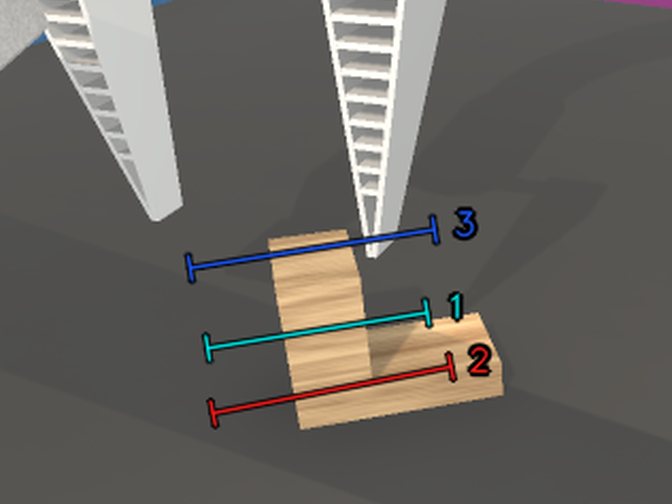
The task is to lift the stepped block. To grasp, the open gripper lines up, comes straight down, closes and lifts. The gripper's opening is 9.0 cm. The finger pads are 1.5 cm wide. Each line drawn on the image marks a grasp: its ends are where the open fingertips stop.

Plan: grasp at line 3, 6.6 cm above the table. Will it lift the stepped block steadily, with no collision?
No
